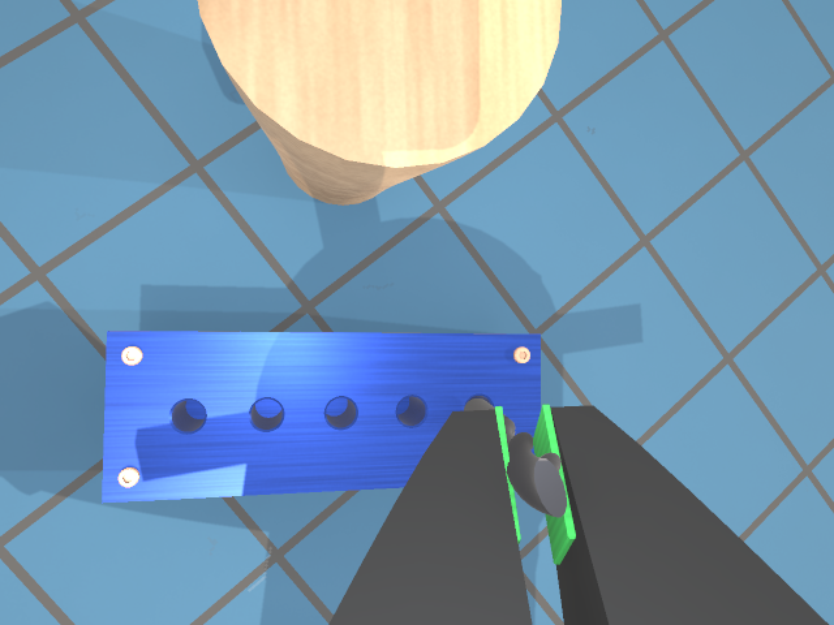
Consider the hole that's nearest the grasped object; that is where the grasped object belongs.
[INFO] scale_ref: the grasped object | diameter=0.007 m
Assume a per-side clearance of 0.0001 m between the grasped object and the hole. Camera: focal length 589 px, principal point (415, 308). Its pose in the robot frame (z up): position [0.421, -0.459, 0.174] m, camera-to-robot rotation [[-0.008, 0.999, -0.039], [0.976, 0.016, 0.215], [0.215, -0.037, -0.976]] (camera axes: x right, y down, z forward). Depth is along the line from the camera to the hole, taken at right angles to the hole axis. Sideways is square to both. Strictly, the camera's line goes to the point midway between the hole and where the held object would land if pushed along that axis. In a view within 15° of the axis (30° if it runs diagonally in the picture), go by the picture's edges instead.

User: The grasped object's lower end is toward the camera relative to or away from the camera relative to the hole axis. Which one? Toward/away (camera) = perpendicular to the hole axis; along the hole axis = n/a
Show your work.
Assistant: Leading end at (477, 412), hole at (479, 409)
Gap along the axis ≈ 2.2 mm
Pushed straight in, it lands at (474, 410)
Its miss has a component of 3.9 px toward the camera
Scale that way ≈ 3.75 px/mm
Offset = 3.9 / 3.75 = 1.0 mm
=> Toward
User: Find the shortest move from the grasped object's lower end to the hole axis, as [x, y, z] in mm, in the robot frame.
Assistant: [-0.2, 1.2, 0.0]
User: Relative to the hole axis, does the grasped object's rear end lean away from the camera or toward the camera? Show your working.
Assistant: Leading end at (477, 412)
50 mm back along its center line: (508, 444)
If it were straight, that would be at (572, 452)
The difference has a component of 59.4 px toward the camera
At about 5.59 px/mm, that's 59.4 / 5.59 = 10.6 mm
Its rear end leans asin(10.6 / 50) = 12° that way, so its leading end points away from the camera
=> Toward
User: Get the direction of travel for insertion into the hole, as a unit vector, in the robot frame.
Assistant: [0.00, 0.00, -1.00]
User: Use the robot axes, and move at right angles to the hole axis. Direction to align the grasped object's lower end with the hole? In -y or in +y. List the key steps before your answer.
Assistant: Move down in the image ≈ -0.7 mm, along [0.92, -0.38, 0.00]
Move away from the camera ≈ 1.1 mm, along [0.38, 0.92, 0.00]
y: -0.7 × -0.38 + 1.1 × 0.92 = 1.3 mm
=> +y
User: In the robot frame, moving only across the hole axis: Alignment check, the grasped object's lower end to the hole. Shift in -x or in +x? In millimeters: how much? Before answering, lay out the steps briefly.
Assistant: Move down in the image ≈ -0.7 mm, along [0.92, -0.38, 0.00]
Move away from the camera ≈ 1.1 mm, along [0.38, 0.92, 0.00]
x: -0.7 × 0.92 + 1.1 × 0.38 = -0.2 mm
=> 0.2 mm -x
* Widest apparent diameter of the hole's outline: 29 px
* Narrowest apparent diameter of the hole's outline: 27 px
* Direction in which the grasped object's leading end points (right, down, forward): [0.00, 0.07, 1.00]
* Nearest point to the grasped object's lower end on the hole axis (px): (482, 411)
